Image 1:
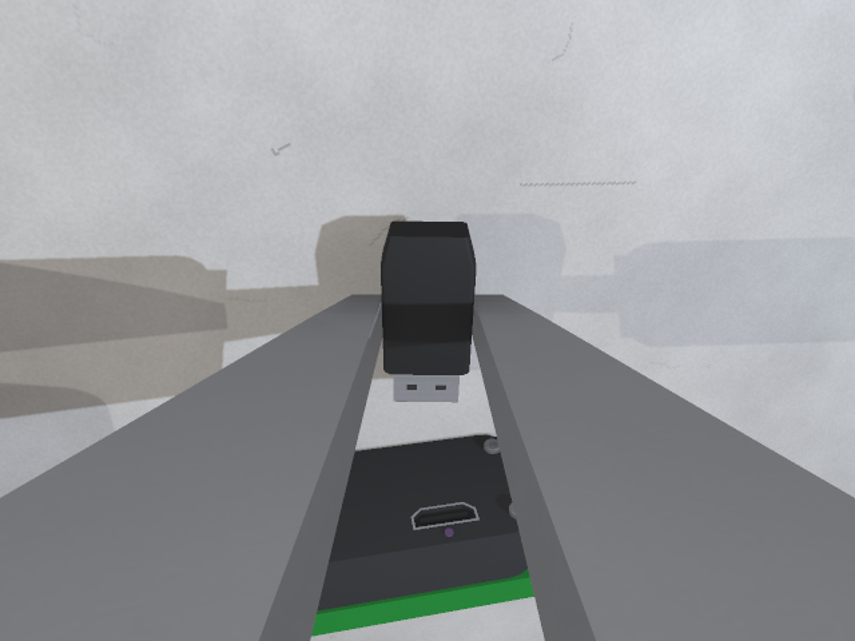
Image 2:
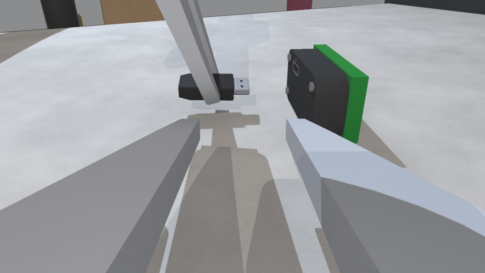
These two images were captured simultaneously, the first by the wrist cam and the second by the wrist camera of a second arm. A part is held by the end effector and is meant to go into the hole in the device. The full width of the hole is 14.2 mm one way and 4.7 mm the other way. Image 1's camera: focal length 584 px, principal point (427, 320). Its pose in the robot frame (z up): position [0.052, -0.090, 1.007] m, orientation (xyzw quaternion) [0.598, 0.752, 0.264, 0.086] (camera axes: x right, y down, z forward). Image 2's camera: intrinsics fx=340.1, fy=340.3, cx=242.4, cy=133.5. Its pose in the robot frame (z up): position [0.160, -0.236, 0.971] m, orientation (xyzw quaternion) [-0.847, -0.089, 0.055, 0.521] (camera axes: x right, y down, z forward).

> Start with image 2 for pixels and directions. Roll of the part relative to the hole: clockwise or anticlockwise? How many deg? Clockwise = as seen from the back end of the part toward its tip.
Clockwise, 10.7 deg

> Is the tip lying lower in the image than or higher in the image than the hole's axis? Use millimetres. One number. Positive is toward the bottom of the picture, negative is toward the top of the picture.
10.0

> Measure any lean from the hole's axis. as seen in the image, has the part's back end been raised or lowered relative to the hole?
it's been raised.

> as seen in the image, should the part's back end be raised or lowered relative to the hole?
it should be lowered.

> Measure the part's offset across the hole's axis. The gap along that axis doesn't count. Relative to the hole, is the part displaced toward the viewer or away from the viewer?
Away from the viewer

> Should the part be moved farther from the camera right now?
No
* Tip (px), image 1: (426, 396)
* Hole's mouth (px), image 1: (444, 514)
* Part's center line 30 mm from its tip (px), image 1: (428, 276)
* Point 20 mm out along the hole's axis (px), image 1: (445, 450)
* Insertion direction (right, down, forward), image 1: [0.00, 0.86, 0.51]
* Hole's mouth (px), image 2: (295, 68)
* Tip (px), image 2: (248, 87)
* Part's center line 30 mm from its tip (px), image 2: (196, 86)
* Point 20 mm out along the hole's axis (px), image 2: (261, 69)
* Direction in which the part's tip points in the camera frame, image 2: [1.00, 0.01, 0.07]
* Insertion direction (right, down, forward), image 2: [1.00, -0.03, 0.06]
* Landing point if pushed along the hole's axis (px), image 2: (295, 86)
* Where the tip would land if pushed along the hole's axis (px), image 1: (426, 485)

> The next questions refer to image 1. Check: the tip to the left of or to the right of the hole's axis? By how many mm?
Left, 4.3 mm

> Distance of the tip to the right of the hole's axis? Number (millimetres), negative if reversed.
-4.3
